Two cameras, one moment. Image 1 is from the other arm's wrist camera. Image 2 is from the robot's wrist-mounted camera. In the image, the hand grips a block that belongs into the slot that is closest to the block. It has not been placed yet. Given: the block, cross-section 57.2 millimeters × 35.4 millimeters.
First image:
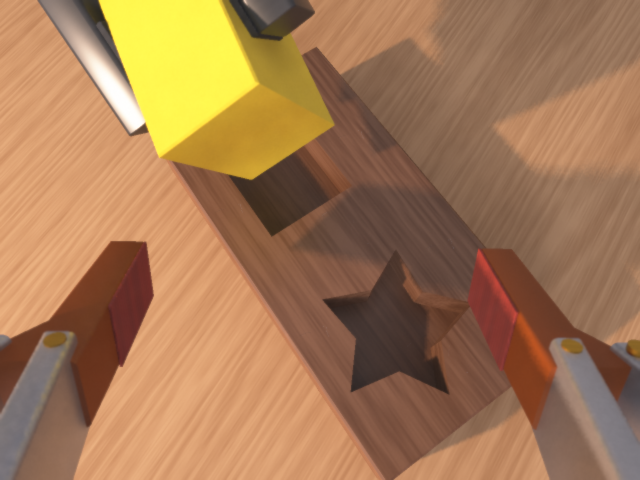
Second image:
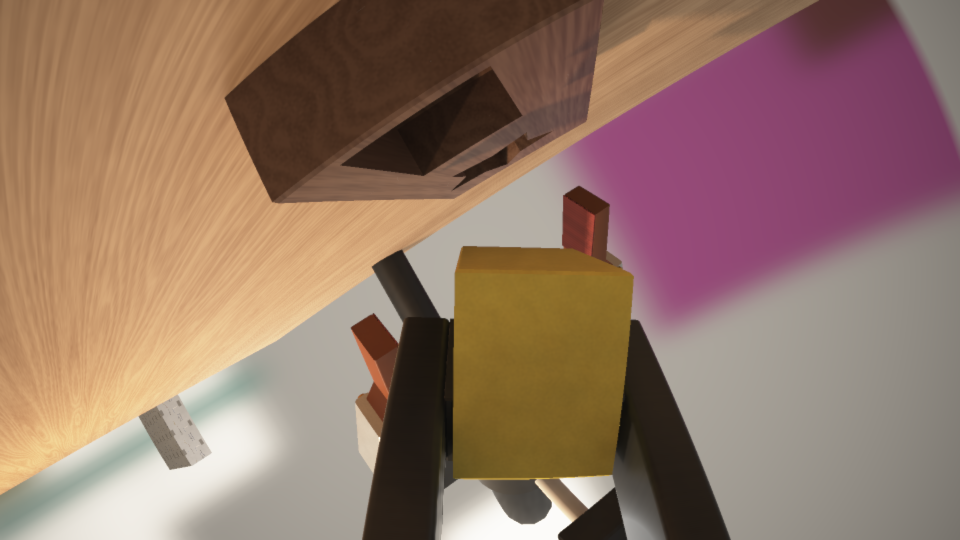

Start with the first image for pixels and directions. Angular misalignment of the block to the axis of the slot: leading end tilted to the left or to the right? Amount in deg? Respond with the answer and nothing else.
right, 29°
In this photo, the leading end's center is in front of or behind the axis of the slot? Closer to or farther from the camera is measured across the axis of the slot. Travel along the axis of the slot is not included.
behind
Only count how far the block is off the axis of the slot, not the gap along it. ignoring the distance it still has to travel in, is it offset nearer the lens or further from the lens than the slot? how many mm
further from the lens, 6.7 mm
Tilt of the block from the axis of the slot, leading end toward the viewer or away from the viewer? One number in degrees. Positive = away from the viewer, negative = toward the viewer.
+13
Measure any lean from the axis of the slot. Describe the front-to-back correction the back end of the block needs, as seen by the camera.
Leaning away from the camera
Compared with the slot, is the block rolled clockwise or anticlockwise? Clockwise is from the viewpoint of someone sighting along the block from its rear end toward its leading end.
clockwise
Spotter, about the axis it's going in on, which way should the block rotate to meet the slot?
Counterclockwise
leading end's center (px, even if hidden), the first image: (260, 83)
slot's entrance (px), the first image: (271, 155)
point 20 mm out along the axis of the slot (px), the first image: (266, 129)
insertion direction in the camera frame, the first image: [-0.01, 0.34, 0.94]
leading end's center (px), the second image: (529, 256)
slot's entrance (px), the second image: (448, 134)
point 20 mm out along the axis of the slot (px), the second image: (485, 197)
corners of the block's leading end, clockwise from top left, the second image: (463, 245), (572, 248), (630, 272), (458, 268)
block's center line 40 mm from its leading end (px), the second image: (522, 404)
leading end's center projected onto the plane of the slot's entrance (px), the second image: (453, 124)
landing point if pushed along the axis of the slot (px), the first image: (270, 141)
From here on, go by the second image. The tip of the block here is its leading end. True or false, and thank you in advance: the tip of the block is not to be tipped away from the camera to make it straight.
False
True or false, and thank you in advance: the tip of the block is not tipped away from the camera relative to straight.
True
